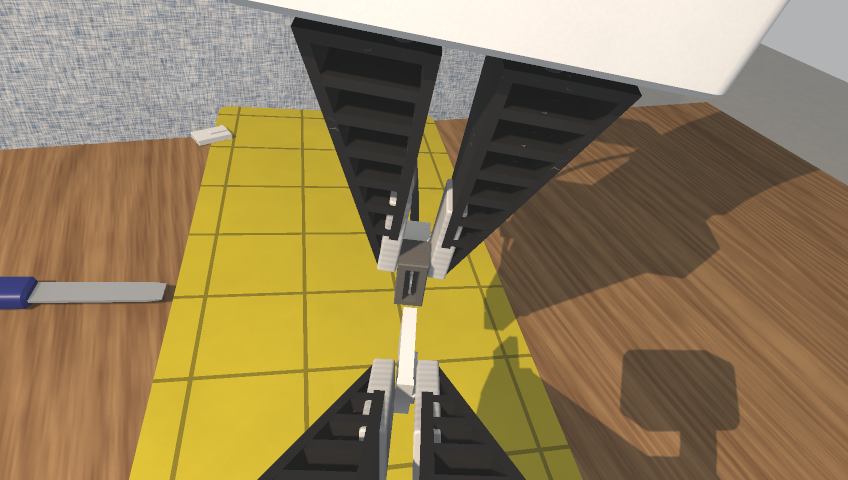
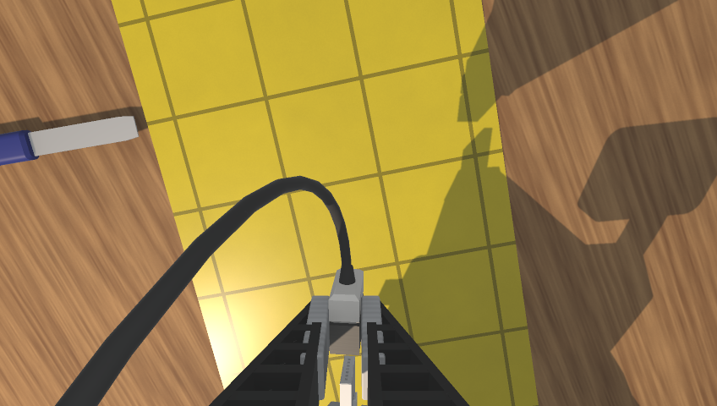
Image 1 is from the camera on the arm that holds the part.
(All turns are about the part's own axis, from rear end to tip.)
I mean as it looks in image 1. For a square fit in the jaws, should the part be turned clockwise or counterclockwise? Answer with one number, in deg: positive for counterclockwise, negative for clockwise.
+5.2

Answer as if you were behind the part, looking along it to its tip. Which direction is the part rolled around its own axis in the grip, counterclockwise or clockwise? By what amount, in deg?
5.2° clockwise

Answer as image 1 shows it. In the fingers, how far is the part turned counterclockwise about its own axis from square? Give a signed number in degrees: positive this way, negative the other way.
-5.2

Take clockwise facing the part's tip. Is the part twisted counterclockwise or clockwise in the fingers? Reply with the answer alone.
counterclockwise
